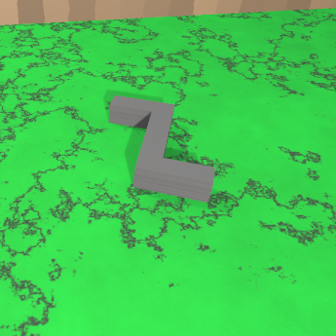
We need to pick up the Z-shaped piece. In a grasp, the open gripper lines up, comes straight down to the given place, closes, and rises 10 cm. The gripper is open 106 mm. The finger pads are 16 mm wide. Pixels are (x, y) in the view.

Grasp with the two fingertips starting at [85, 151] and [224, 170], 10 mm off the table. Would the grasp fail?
No.
